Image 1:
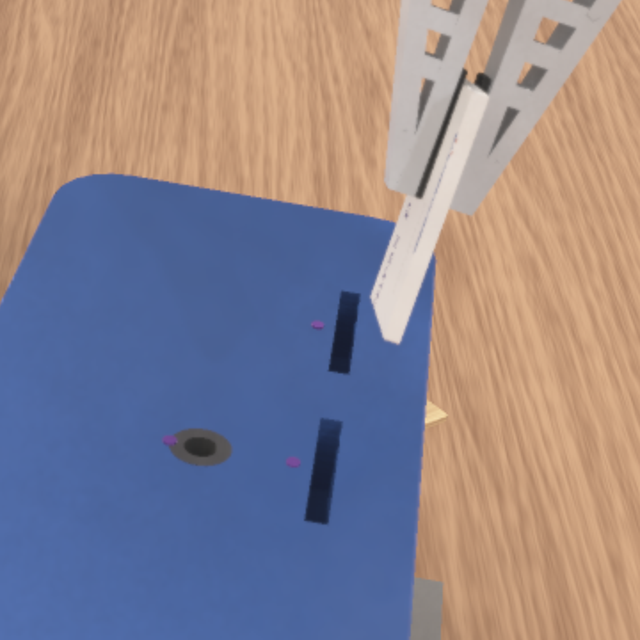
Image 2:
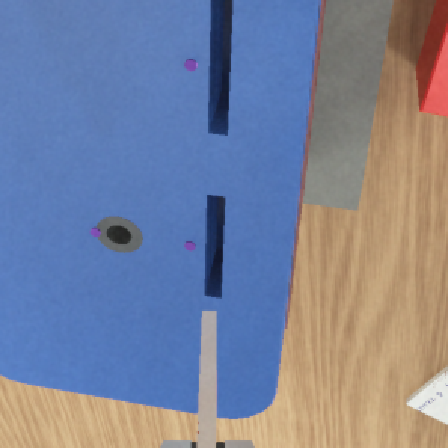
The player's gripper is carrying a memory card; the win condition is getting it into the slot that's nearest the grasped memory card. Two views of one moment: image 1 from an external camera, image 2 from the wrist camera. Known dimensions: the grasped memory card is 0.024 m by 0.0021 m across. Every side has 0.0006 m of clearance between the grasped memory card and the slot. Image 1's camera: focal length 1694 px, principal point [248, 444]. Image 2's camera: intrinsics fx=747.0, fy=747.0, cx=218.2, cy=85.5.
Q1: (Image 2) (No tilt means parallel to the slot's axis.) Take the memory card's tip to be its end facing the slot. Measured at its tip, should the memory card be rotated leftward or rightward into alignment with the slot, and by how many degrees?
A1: Rightward, 6.5°
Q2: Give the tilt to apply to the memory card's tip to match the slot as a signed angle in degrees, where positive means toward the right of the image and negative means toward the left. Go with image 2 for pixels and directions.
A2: +6.5°
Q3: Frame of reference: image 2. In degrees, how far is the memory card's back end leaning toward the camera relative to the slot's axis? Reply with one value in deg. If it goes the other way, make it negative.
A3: 19.7
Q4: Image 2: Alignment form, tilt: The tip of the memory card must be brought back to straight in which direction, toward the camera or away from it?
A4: The tip must be brought back 19.7° toward the camera.
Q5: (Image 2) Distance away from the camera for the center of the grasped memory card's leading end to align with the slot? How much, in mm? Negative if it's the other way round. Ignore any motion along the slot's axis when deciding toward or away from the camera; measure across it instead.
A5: -0.5
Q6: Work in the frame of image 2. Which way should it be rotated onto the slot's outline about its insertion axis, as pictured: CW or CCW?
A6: CW
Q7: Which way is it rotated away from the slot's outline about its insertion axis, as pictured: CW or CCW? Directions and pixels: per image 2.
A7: CCW
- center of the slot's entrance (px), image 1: [324, 469]
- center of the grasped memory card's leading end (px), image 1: [383, 320]
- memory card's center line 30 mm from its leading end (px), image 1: [463, 98]
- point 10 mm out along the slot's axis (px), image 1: [335, 410]
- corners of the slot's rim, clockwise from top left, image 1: [320, 417], [342, 421], [328, 525], [304, 520]
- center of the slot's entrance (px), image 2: [214, 248]
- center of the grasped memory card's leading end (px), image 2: [209, 381]
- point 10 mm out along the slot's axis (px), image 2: [203, 291]
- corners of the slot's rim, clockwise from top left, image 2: [206, 194], [225, 196], [221, 298], [204, 295]
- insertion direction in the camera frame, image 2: [0.17, -0.53, 0.83]
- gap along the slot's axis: 26.0 mm
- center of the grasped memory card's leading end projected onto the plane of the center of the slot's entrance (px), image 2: [236, 256]
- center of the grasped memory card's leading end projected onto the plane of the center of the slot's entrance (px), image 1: [351, 478]
